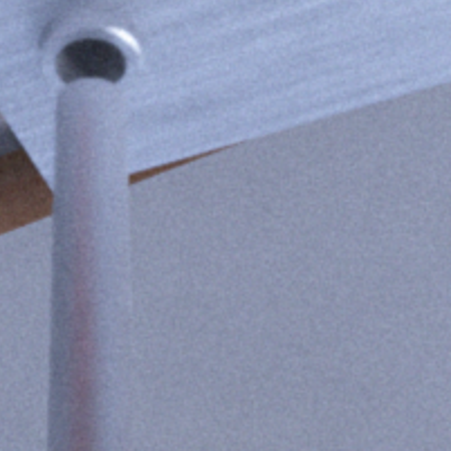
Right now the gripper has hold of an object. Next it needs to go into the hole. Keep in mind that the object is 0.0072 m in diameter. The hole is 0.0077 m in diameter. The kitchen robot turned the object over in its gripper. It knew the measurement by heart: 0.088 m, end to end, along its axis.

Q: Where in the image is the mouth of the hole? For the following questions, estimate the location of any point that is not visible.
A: (90, 65)

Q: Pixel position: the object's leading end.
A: (90, 103)

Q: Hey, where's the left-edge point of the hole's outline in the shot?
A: (54, 65)

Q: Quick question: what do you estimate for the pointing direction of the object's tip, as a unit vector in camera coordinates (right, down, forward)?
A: [0.00, -0.67, 0.74]

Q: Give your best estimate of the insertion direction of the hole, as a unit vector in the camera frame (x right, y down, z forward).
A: [0.00, -0.67, 0.74]

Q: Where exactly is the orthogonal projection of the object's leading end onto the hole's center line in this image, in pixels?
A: (90, 103)

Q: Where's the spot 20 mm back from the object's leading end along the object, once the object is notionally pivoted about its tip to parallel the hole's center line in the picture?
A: (90, 255)
